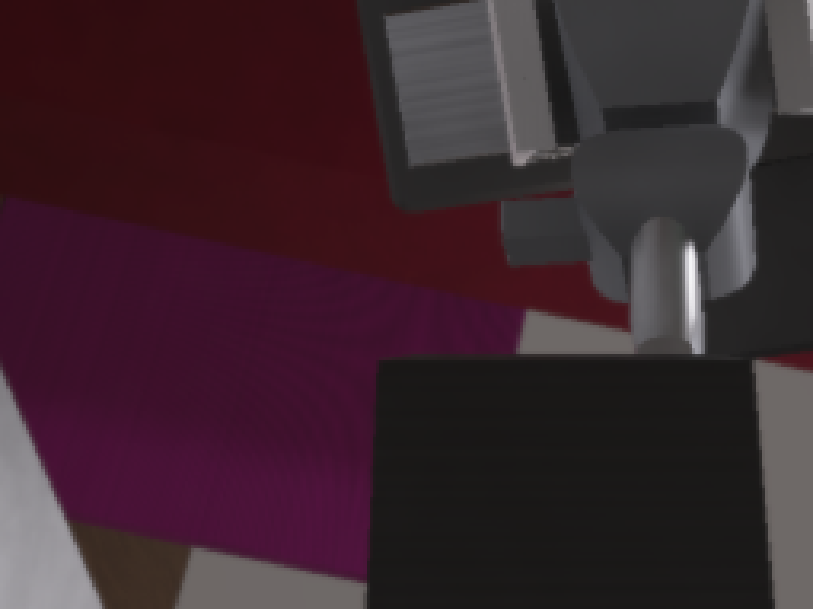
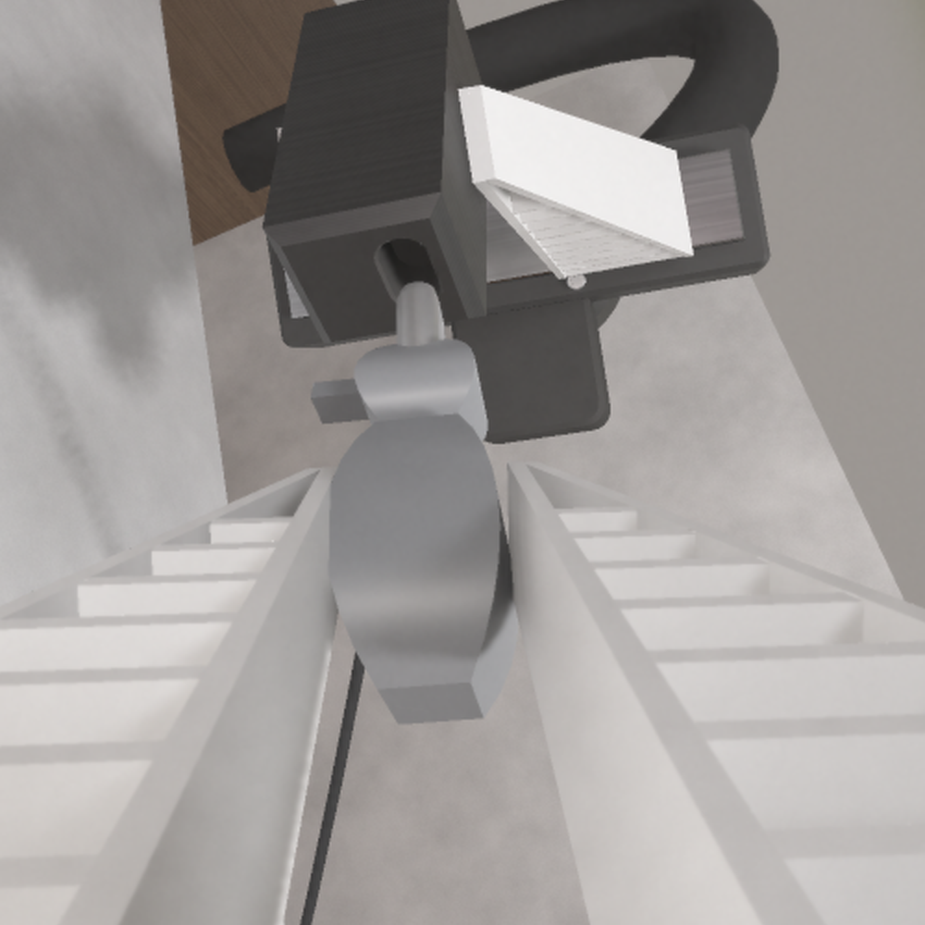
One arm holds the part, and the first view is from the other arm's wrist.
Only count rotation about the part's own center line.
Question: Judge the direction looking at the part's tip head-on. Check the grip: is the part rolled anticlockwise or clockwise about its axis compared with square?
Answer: clockwise

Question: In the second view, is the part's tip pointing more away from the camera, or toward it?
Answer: away
